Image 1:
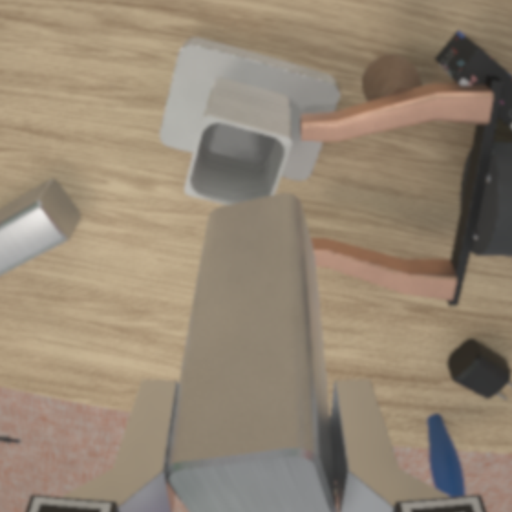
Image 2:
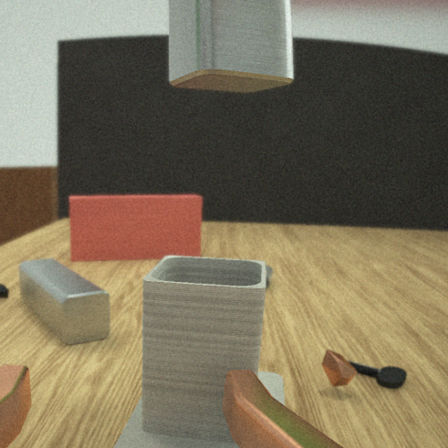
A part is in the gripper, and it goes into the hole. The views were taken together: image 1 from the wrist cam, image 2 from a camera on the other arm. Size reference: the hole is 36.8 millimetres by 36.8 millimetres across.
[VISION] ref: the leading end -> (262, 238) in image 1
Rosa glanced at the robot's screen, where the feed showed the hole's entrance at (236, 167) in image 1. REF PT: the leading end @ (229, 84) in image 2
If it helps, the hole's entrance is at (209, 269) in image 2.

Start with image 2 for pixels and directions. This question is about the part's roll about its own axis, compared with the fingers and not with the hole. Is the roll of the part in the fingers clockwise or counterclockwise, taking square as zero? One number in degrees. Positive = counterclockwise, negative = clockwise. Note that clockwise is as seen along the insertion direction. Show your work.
Across its leading end, its midline runs from (185, 80) to (269, 88)
Square in the fingers, that would run from (182, 82) to (274, 87)
So it's rolled about 15° counterclockwise
Answer: 15

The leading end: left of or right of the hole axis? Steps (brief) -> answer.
Leading end at (229, 84), hole at (209, 269)
Gap along the axis ≈ 62.7 mm
Pushed straight in, it lands at (225, 278)
Its miss has a component of 16.1 px right
Scale that way ≈ 2.93 px/mm
Offset = 16.1 / 2.93 = 5.5 mm
Answer: Right

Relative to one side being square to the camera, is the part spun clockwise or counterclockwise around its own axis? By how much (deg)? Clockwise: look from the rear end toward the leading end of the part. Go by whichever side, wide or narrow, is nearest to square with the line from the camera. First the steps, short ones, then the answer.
Across its leading end, its midline runs from (185, 80) to (269, 88)
Square to the camera, that would run from (182, 84) to (276, 85)
So it's rolled about 27° counterclockwise
Answer: 27 degrees counterclockwise

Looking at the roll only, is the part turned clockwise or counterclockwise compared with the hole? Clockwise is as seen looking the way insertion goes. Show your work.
Across its leading end, its midline runs from (185, 80) to (269, 88)
Matched to the hole, that would run from (182, 84) to (276, 85)
So it's rolled about 31° counterclockwise
Answer: Counterclockwise

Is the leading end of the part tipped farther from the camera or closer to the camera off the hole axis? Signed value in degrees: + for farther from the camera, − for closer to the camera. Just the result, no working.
0

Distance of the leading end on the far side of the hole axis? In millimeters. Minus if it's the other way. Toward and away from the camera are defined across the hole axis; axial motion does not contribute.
-11.5

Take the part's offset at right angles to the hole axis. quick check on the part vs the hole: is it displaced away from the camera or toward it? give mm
toward the camera, 11.5 mm
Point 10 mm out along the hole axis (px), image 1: (235, 177)
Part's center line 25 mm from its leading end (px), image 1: (261, 282)
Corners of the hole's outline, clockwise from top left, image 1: (206, 118), (289, 141), (265, 212), (186, 192)
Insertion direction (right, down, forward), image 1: [0.03, -0.56, 0.83]
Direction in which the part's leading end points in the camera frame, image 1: [0.03, -0.56, 0.83]
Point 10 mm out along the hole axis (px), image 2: (210, 241)
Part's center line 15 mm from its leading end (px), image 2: (228, 38)
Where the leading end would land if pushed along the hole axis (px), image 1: (264, 160)
